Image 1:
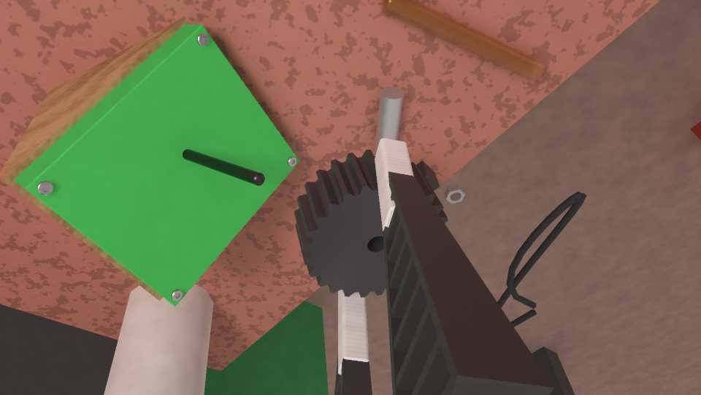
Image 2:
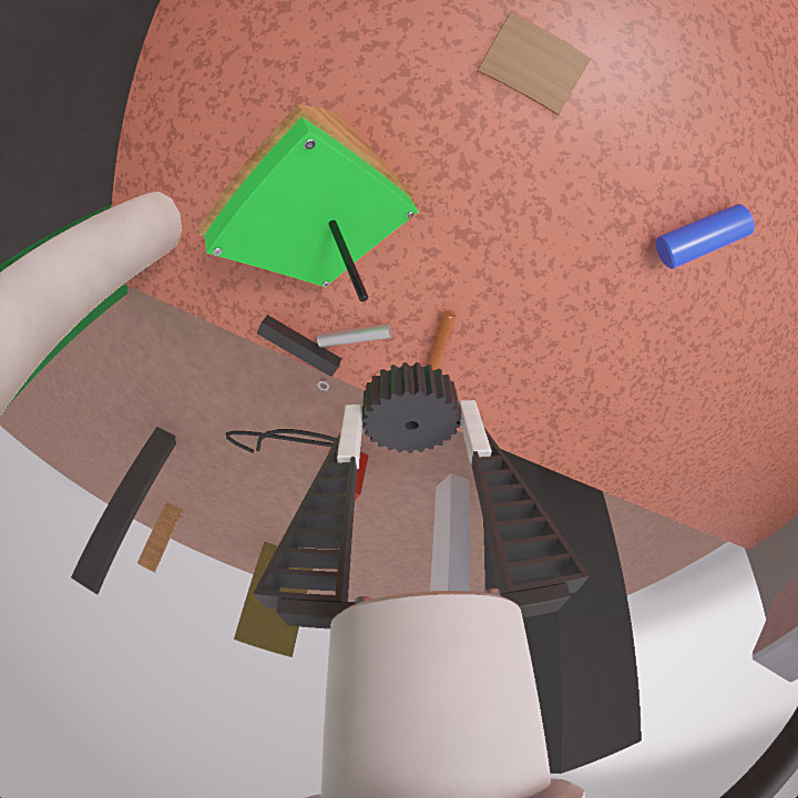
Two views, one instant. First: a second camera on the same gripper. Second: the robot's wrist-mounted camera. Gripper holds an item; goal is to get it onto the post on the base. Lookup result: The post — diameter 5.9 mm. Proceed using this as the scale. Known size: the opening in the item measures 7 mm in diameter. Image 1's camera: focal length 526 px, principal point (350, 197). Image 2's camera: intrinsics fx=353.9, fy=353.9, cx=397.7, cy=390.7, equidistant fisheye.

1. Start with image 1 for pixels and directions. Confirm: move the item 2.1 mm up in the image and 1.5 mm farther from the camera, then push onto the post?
Not yet. That move goes the wrong way. Tilt the item's tail end 29.4 deg up in the image and 19.1 deg farther from the camera, pivoting on its leading end. Move the item 2.1 mm down in the image and 1.5 mm farther from the camera. Then push it straight on.
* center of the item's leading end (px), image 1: (362, 209)
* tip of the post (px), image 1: (260, 179)
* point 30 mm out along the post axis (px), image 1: (302, 194)
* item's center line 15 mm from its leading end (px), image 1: (373, 235)
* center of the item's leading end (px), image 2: (410, 396)
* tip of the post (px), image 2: (364, 299)
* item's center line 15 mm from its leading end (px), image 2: (411, 418)
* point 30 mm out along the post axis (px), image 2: (382, 342)
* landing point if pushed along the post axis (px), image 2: (368, 297)
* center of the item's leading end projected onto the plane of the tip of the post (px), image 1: (259, 174)

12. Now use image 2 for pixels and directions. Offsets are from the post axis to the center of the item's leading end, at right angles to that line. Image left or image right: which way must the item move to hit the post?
Image left

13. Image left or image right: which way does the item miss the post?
Image right
